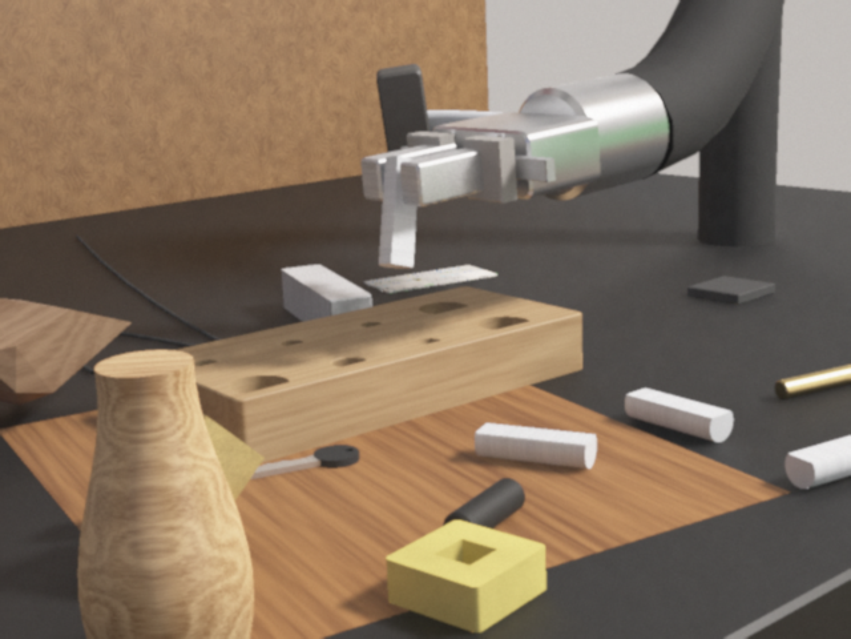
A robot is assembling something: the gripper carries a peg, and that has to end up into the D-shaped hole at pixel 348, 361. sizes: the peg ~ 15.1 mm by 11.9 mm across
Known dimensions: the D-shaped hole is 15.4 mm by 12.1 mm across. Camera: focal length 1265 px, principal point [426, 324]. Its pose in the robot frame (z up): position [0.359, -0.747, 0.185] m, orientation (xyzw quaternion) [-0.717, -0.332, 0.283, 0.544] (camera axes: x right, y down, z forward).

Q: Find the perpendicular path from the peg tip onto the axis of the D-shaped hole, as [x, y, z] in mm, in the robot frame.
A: [-15.6, -17.8, 0.0]

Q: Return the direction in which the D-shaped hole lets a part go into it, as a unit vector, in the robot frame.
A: [0.00, 0.00, -1.00]

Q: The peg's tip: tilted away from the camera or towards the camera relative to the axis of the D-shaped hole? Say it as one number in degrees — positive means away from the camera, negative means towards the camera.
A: -19

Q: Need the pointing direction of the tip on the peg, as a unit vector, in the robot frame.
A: [0.20, -0.28, -0.94]

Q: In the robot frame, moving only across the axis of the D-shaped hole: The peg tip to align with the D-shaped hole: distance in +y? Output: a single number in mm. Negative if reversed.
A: -17.8

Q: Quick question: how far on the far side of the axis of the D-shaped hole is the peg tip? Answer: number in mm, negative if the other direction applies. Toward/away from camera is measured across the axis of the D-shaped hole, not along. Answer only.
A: -2.5

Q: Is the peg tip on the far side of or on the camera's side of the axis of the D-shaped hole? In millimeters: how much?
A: 2.5 mm to the camera's side

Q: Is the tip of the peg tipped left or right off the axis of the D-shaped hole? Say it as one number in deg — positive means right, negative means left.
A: -7

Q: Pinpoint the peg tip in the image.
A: [395, 265]

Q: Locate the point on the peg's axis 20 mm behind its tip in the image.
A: [398, 220]

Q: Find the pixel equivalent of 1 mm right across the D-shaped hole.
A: 2.2

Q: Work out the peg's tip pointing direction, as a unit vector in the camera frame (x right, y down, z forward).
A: [-0.06, 0.99, -0.09]

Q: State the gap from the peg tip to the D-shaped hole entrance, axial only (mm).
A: 43.1

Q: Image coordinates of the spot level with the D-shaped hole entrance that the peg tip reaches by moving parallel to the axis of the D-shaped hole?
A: [400, 360]

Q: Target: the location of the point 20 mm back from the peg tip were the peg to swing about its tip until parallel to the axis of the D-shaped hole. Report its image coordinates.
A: [393, 220]
